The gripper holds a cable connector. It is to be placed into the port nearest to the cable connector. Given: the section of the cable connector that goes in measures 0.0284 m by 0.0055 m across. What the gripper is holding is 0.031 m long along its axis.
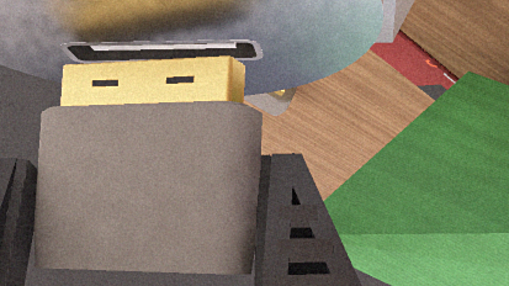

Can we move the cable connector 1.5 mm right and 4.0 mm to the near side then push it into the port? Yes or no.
No. That move goes the wrong way. Tilt the cable connector's back end 7 degrees to the near side, pivoting on its leading end. Turn it 14 degrees clockwise, as seen from its back end. Move the cable connector 1.5 mm right and 4.0 mm to the far side. Then guide it straight in.
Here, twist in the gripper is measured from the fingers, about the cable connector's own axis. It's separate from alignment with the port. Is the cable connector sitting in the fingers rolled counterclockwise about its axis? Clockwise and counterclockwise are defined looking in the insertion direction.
yes
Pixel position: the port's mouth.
(163, 51)
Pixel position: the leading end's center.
(153, 65)
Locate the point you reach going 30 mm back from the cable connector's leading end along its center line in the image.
(142, 263)
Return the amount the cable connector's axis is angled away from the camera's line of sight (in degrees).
75 degrees
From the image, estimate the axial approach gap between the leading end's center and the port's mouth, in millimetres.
3.9 mm
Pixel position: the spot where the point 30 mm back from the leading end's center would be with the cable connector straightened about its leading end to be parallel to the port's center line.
(144, 262)
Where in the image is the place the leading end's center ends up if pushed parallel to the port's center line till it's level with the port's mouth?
(154, 40)
